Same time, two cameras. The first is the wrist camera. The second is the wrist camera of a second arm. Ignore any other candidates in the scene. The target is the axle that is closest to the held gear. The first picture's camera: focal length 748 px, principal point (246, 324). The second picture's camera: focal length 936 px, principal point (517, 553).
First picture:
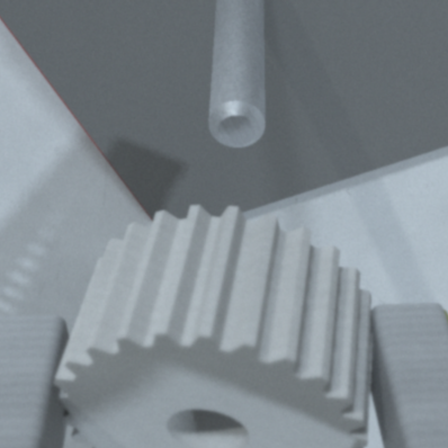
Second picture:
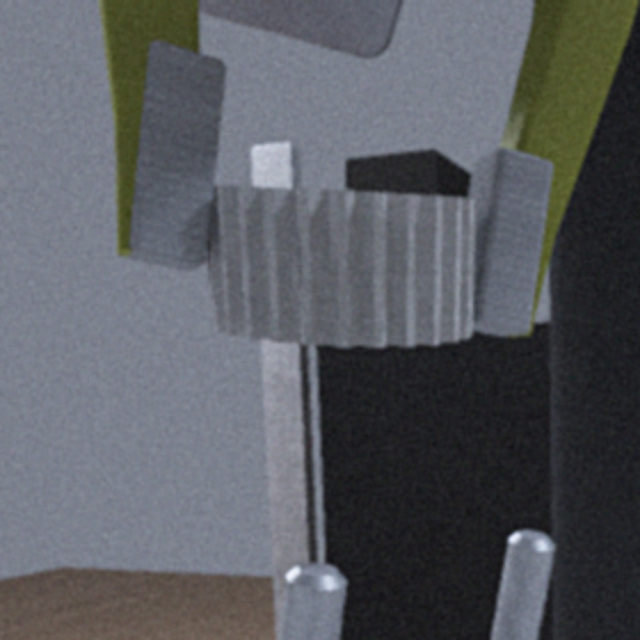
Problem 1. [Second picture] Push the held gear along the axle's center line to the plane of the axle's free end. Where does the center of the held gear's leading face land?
(317, 570)

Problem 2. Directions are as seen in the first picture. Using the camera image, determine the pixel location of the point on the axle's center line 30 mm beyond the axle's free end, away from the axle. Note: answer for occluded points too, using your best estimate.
(233, 249)

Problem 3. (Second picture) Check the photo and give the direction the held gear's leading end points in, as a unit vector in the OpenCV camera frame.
[-0.05, 0.94, 0.34]

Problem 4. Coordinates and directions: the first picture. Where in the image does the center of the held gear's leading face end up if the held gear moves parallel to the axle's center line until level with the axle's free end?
(236, 131)

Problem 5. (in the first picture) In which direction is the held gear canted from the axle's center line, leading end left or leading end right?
right

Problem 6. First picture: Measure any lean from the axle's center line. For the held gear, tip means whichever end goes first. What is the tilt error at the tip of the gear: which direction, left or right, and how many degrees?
Right, 8°

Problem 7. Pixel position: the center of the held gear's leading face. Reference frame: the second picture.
(345, 329)

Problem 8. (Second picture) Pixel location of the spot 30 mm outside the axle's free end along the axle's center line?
(336, 402)

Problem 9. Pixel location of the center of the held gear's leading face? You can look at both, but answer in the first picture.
(232, 309)

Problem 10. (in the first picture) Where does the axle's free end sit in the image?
(236, 130)

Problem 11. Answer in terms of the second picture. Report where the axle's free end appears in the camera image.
(317, 569)

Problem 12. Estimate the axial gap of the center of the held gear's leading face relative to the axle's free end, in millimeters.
42.2 mm

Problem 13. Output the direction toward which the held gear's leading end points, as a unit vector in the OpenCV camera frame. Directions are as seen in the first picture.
[0.14, -0.78, 0.61]

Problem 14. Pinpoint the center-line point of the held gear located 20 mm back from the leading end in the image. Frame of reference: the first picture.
(209, 425)

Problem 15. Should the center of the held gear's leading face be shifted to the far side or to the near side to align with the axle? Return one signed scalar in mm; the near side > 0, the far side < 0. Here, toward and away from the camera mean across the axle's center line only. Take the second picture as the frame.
-0.2
